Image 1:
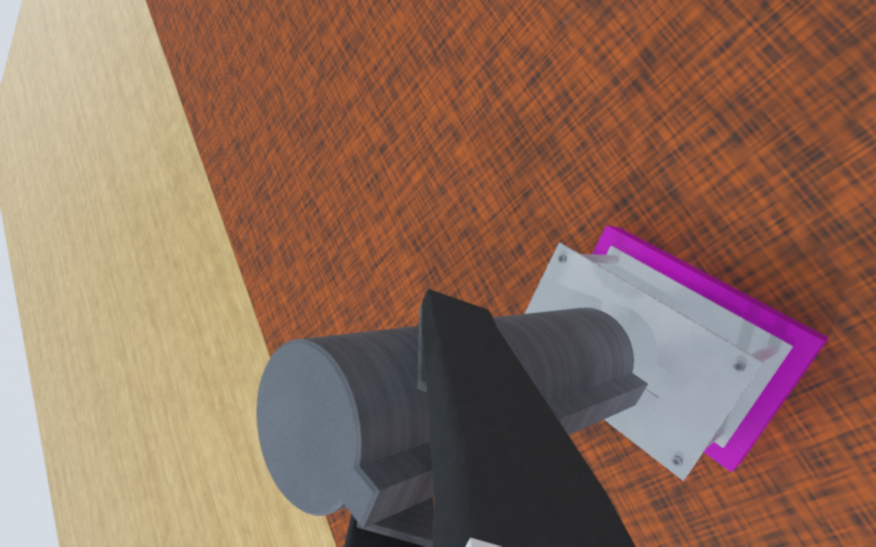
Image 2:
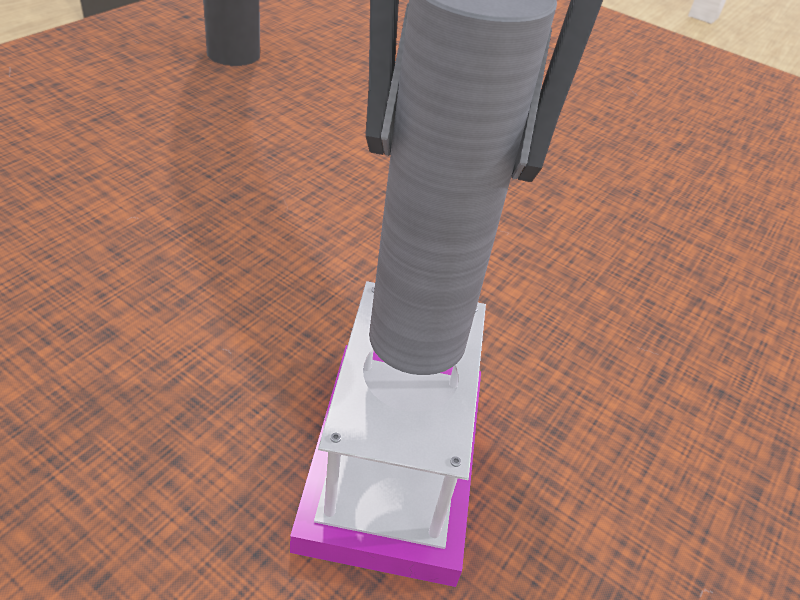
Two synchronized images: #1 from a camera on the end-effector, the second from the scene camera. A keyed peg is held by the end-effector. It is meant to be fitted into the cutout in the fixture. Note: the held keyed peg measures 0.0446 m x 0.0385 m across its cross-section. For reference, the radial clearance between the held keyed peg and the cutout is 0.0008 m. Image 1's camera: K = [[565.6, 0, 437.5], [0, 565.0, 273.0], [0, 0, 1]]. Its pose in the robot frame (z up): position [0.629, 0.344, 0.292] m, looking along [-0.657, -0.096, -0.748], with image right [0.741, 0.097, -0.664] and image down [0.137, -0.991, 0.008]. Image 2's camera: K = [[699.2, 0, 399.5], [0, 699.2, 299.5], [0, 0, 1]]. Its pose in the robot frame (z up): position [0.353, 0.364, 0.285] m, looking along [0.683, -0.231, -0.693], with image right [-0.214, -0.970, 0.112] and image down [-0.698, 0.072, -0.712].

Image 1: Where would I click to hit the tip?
(587, 355)

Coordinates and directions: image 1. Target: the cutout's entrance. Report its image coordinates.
(610, 349)

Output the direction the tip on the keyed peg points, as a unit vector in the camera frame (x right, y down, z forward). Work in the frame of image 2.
[-0.11, 0.71, 0.69]

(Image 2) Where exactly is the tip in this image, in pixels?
(417, 338)

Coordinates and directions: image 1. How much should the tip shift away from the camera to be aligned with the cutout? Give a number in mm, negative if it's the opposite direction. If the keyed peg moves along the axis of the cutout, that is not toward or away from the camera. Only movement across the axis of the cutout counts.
0.0

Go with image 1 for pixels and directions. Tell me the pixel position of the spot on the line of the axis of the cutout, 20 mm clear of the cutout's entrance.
(588, 355)

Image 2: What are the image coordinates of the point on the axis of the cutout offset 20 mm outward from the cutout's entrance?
(417, 340)

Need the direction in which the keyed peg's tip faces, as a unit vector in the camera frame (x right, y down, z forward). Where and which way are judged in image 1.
[0.66, -0.01, 0.75]

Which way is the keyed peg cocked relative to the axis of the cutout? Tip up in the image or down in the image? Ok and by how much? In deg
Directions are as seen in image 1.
0.0°

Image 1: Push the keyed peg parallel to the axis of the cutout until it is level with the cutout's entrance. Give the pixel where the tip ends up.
(610, 349)

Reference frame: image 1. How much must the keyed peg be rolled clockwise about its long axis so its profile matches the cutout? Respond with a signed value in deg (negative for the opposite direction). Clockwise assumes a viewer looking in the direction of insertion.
0.0

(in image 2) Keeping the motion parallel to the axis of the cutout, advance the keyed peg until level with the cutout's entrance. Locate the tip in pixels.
(411, 372)

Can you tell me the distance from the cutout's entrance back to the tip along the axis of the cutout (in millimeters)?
20.9 mm

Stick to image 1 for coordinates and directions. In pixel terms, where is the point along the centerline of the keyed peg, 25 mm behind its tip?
(556, 363)

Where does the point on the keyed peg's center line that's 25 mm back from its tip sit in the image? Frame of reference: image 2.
(426, 293)

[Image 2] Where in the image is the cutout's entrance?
(411, 372)

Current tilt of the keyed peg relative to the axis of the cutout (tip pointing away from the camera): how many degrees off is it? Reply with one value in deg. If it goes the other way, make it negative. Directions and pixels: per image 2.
0.0
